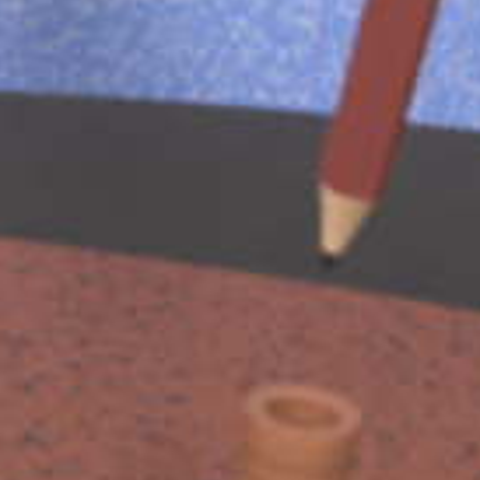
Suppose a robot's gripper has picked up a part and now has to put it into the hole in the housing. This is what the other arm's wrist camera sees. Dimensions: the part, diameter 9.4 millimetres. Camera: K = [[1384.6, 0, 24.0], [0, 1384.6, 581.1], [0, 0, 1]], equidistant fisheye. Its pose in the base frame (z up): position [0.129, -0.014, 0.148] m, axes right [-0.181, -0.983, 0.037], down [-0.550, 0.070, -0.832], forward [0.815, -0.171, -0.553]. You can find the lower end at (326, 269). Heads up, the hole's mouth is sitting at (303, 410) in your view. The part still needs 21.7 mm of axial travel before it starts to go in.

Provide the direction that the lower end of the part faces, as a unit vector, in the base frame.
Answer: [0.16, 0.07, -0.98]
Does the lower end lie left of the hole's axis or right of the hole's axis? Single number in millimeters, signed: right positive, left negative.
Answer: 0.4
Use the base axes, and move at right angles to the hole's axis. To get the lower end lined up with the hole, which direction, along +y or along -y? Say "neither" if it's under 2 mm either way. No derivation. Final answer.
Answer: neither
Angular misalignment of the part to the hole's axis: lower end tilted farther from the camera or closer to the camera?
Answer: farther
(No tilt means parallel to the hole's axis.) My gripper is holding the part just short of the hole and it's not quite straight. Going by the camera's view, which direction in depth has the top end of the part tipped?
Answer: Toward the camera
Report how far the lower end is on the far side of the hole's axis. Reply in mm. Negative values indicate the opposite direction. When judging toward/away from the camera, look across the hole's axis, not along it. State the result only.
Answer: -0.5
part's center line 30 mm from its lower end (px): (384, 67)
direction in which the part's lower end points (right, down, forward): [-0.14, 0.73, 0.66]
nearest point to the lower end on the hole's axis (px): (323, 267)
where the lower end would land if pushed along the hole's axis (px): (306, 412)
